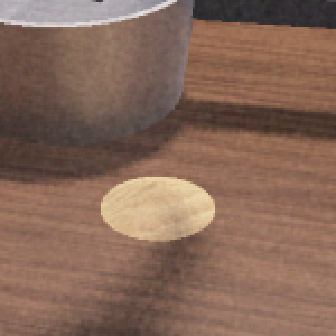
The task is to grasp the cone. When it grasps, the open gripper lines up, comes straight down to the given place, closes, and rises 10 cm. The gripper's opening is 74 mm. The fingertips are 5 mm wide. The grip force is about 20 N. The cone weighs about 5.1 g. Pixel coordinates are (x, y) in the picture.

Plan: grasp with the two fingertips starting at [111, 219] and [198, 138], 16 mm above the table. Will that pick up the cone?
No.
